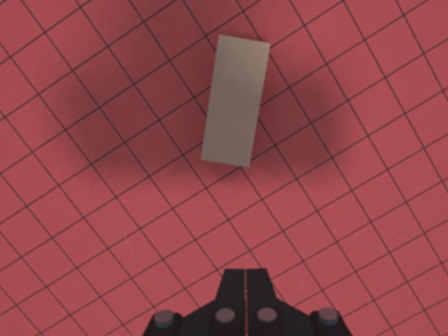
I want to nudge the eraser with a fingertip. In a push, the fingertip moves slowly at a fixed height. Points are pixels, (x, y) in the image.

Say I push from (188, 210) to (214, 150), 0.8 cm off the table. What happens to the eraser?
It slides along with almost no turn.
